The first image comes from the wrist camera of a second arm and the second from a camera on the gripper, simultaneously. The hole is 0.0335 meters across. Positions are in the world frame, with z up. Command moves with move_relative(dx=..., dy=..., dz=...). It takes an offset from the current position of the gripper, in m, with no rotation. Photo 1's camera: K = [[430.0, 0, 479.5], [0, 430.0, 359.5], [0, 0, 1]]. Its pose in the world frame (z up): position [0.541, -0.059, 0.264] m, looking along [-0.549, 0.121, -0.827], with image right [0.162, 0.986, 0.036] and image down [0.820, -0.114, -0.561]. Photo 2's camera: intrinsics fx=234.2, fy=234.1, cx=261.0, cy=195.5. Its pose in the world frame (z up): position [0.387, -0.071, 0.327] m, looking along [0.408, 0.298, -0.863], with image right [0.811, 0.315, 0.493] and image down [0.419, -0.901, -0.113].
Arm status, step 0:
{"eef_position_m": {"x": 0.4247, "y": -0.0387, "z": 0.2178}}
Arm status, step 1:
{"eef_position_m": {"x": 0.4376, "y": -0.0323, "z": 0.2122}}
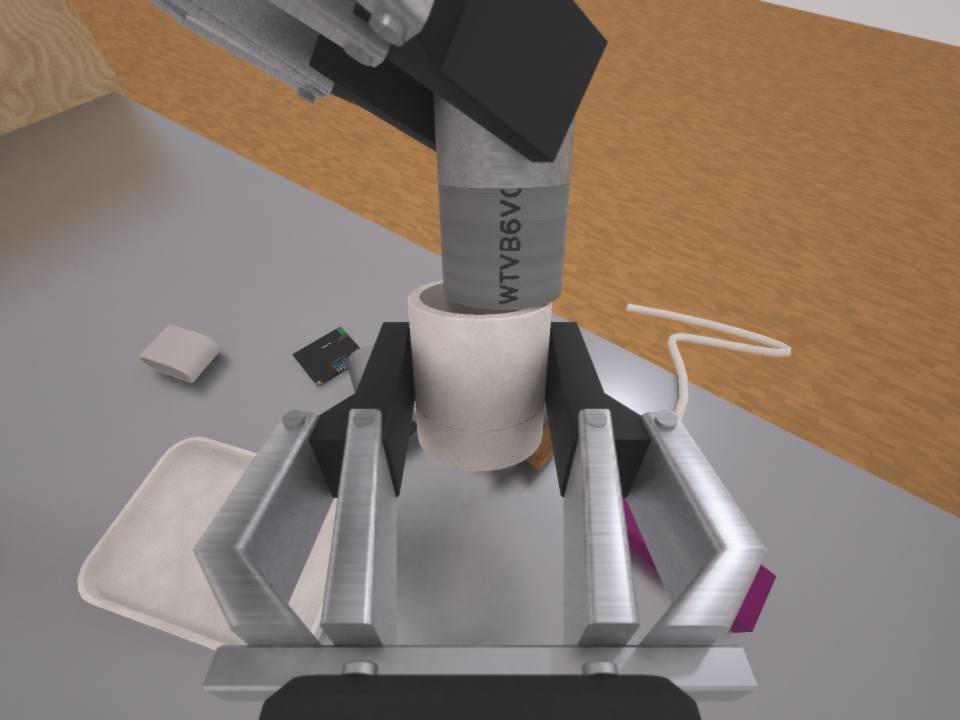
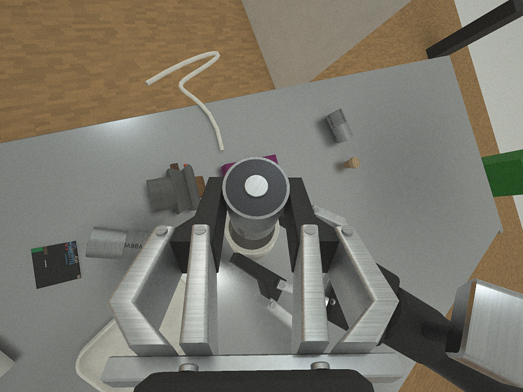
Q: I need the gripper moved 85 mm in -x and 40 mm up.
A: move_relative(dx=-0.0850, dy=0.0000, dz=0.0400)
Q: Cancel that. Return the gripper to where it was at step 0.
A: move_relative(dx=-0.0129, dy=-0.0064, dz=0.0056)
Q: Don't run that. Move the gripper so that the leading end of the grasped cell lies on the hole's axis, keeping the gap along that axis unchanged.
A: move_relative(dx=0.0006, dy=-0.0064, dz=0.0007)
